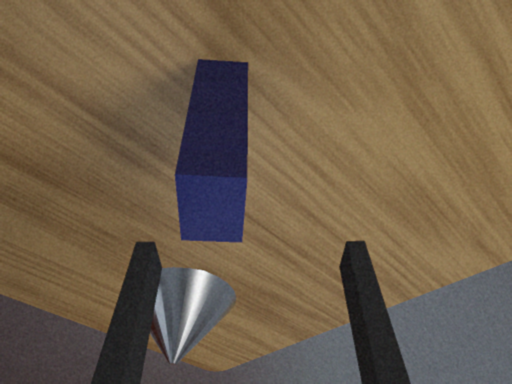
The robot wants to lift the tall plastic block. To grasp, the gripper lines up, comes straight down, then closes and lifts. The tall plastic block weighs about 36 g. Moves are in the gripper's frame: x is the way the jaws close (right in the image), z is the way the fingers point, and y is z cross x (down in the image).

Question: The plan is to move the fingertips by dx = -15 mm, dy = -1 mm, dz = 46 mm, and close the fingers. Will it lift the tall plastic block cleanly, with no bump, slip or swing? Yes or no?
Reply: Yes

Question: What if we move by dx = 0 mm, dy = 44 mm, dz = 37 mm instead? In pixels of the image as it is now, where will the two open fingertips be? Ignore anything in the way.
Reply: [189, 246] and [312, 246]

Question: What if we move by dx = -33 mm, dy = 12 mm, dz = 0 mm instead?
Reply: [60, 278] and [232, 277]

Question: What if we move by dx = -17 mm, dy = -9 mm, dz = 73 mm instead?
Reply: [142, 97] and [275, 98]

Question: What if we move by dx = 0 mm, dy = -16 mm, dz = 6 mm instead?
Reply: [152, 205] and [348, 204]
